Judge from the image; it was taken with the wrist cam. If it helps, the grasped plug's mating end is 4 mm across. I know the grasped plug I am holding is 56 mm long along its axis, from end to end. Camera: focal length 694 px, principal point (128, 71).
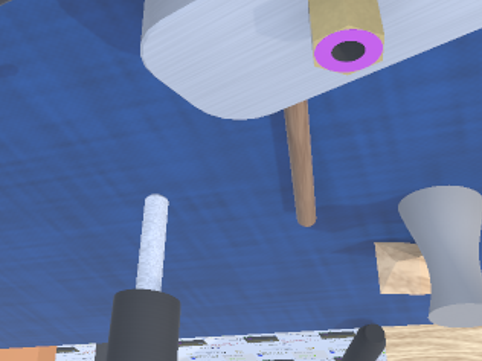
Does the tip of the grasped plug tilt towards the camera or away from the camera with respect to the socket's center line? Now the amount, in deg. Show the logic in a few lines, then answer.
If it were straight, the grasped plug would be seen about 61° from end-on
It's seen about 63° from end-on
Its back end leans 63 - 61 = 2° away from the camera, so its tip points towards the camera
=> Towards, 2 degrees
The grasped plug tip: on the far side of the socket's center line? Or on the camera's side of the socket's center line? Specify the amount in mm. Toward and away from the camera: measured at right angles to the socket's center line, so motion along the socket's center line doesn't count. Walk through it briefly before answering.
Tip at (157, 198), socket at (348, 51)
Gap along the axis ≈ 8.0 mm
Pushed straight in, it lands at (159, 158)
Its miss has a component of 102.3 px away from the camera
Scale that way ≈ 3.65 px/mm
Offset = 102.3 / 3.65 = 28.0 mm
=> Far side, 28.0 mm
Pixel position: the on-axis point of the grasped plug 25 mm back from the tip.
(142, 347)
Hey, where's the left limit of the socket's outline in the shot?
(331, 51)
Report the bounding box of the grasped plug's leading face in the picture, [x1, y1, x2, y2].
[149, 194, 165, 201]
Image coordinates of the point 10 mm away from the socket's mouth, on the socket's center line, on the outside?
(357, 108)
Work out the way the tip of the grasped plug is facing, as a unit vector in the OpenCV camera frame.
[0.11, -0.79, 0.60]
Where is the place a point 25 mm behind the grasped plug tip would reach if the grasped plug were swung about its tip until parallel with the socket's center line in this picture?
(147, 346)
